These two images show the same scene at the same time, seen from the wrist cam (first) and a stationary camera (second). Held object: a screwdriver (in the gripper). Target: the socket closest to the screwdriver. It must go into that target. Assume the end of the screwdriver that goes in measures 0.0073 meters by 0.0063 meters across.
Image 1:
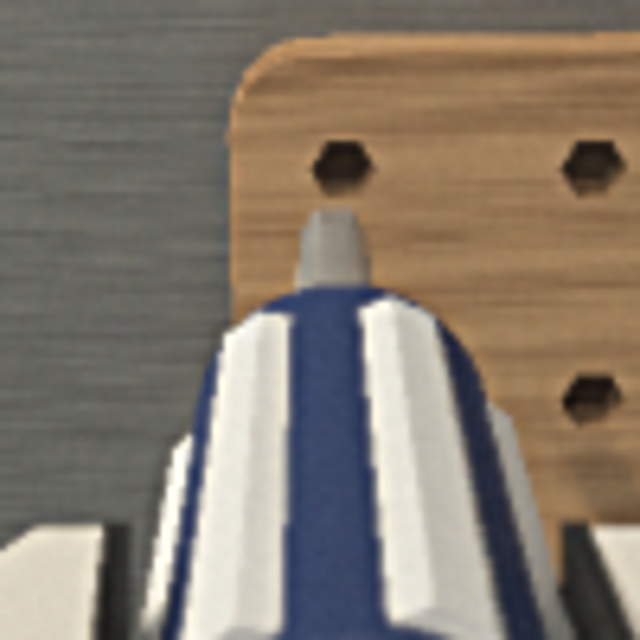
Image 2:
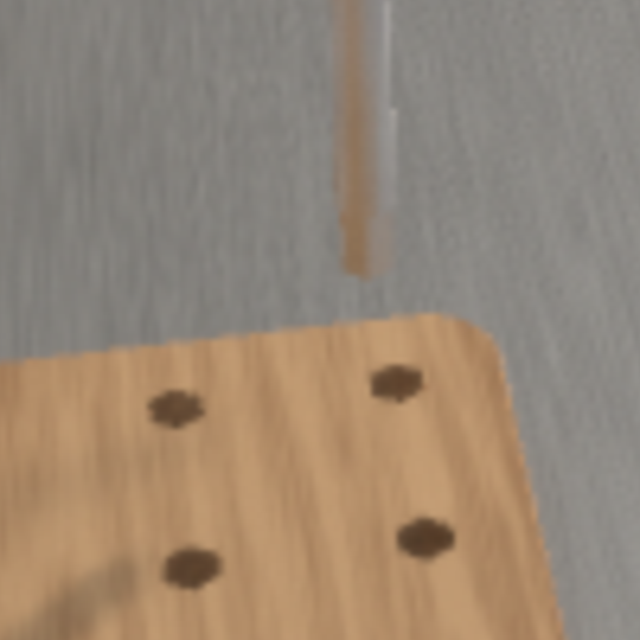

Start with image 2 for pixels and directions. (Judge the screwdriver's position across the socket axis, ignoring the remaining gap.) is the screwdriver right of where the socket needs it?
no
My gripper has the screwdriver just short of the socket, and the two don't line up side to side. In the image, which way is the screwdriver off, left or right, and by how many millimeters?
Left, 2.6 mm
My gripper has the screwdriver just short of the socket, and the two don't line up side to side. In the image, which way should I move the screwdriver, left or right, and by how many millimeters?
Right, 2.6 mm
